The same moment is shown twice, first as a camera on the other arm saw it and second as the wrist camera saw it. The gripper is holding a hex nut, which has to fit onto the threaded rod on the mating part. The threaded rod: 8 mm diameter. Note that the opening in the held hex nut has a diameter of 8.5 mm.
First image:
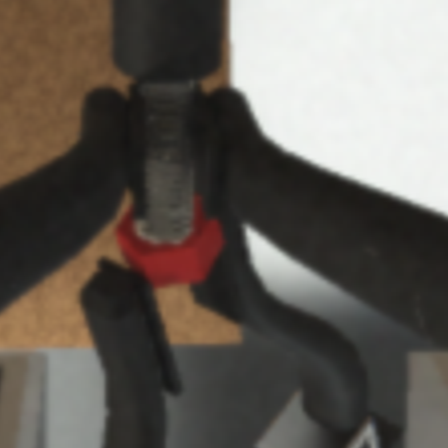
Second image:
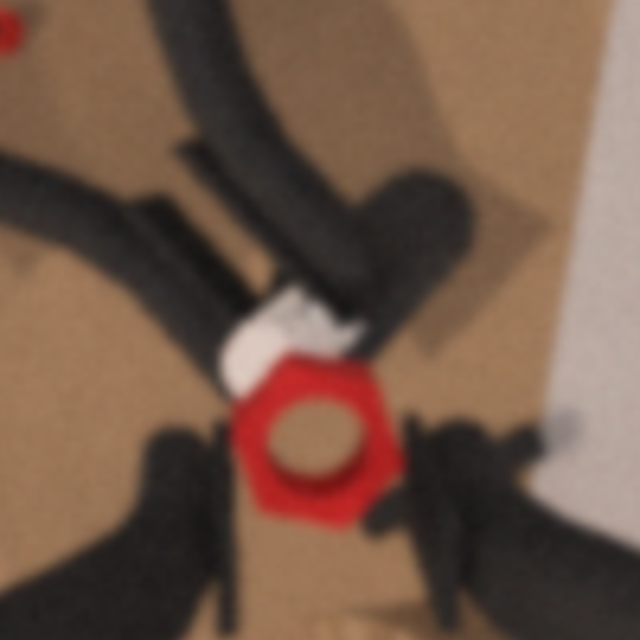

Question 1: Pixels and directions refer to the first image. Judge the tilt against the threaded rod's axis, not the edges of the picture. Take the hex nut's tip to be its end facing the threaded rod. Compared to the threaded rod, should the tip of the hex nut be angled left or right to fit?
Right.

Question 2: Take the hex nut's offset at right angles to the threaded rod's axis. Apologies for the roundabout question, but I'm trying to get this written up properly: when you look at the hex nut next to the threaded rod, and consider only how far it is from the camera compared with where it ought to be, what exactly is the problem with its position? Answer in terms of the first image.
It's too far from the camera

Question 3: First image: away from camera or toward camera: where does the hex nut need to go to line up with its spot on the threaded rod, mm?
toward camera, 6.5 mm

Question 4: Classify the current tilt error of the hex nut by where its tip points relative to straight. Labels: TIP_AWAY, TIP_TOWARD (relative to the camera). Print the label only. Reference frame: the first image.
TIP_TOWARD

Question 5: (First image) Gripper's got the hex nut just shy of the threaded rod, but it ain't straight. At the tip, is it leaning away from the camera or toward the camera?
Toward

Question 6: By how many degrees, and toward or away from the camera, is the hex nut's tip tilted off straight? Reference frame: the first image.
13.3 degrees, toward the camera.
